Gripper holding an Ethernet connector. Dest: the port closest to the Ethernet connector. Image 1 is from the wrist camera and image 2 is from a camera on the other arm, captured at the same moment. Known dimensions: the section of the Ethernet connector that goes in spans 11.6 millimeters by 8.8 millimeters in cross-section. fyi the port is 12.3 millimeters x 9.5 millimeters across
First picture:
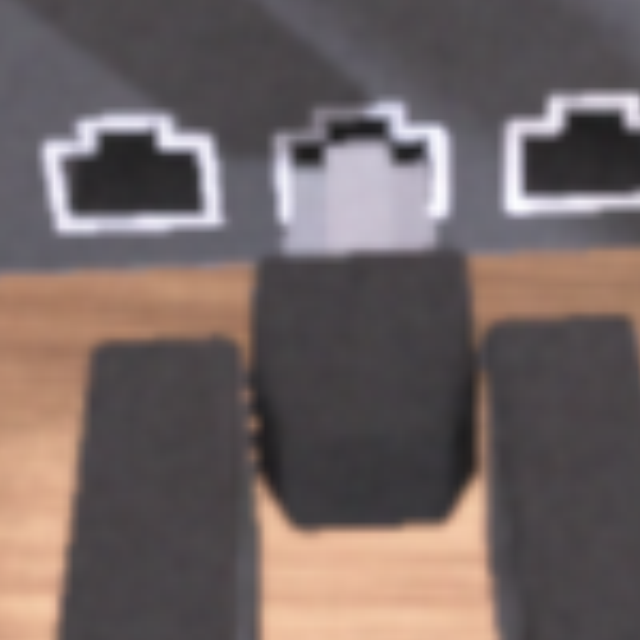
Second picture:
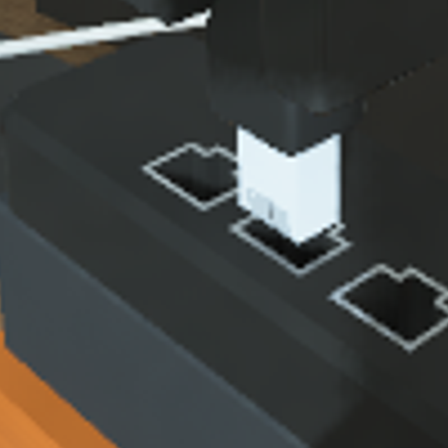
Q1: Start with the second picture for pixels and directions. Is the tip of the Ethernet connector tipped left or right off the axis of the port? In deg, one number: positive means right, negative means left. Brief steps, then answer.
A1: Tip at (288, 214)
10 mm back along its center line: (287, 149)
If it were straight, that would be at (287, 149)
The difference has a component of 0.1 px left
At about 7.98 px/mm, that's 0.1 / 7.98 = 0.0 mm
Its rear end leans asin(0.0 / 10) = 0° that way
=> 0
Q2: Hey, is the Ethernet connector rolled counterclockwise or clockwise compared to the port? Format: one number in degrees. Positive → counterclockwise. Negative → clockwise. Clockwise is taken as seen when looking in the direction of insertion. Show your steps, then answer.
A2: Across its tip, its midline runs from (262, 229) to (314, 199)
Matched to the port, that would run from (262, 229) to (314, 199)
So it's rolled about 0°
=> 0
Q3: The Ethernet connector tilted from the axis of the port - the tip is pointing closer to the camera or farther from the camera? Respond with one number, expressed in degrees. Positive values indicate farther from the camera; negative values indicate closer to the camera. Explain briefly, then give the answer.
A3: Tip at (288, 214)
10 mm back along its center line: (287, 149)
If it were straight, that would be at (287, 149)
The difference has a component of 0.0 px closer to the camera
At about 4.42 px/mm, that's 0.0 / 4.42 = 0.0 mm
Its rear end leans asin(0.0 / 10) = 0° that way
=> 0
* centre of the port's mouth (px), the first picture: (361, 174)
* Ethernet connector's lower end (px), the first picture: (360, 198)
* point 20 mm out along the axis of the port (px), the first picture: (365, 325)
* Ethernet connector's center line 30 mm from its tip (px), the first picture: (366, 446)
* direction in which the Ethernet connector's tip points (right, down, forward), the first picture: [0.00, -0.64, 0.77]
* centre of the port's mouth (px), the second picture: (289, 236)
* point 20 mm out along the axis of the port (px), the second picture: (287, 105)
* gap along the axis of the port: 3.5 mm
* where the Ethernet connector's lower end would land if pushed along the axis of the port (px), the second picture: (289, 236)
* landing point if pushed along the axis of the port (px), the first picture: (359, 174)
